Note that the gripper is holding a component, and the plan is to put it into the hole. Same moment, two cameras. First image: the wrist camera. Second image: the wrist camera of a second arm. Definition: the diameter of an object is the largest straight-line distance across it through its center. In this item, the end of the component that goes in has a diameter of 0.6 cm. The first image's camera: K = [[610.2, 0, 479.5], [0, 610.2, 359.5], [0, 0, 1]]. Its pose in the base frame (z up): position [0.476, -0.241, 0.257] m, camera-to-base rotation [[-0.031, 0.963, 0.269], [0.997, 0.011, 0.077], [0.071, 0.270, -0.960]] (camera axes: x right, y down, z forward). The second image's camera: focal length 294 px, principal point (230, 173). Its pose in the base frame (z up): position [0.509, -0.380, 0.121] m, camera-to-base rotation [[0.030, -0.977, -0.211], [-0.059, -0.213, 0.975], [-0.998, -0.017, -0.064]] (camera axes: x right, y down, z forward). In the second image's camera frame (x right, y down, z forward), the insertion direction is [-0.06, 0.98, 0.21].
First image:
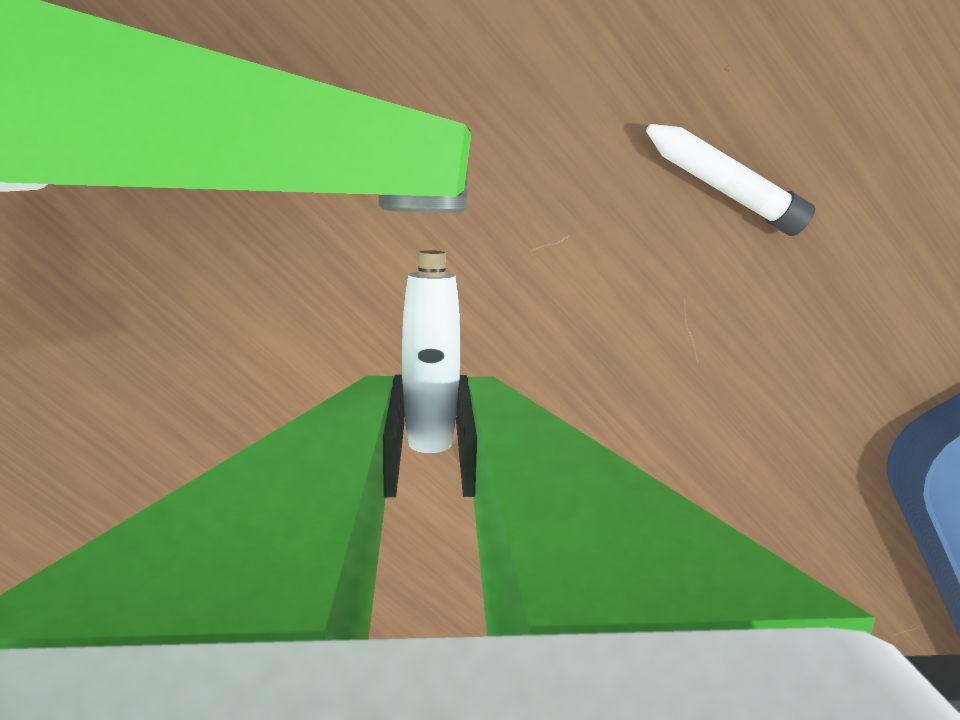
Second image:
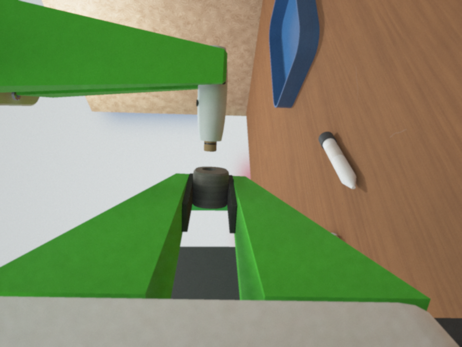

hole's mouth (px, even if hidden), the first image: (432, 210)
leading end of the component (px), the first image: (432, 252)
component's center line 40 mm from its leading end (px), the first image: (430, 421)
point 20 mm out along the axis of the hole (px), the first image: (431, 302)
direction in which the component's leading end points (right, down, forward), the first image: [0.03, -0.95, -0.29]
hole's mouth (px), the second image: (209, 169)
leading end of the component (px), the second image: (210, 150)
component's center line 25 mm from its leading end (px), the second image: (212, 96)
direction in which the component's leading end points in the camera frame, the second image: [-0.06, 0.98, 0.21]
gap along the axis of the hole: 8.8 mm
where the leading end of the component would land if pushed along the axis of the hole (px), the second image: (209, 169)
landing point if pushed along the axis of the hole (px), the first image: (432, 210)
